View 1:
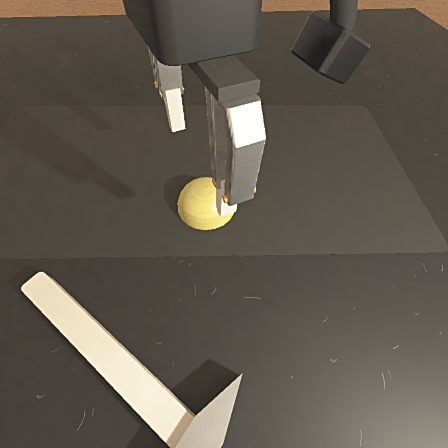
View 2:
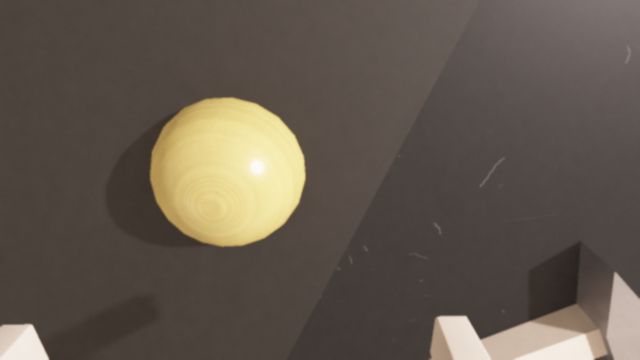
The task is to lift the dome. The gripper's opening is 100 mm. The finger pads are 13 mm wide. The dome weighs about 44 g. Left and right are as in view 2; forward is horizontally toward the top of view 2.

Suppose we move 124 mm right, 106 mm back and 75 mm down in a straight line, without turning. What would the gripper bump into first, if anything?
The hammer
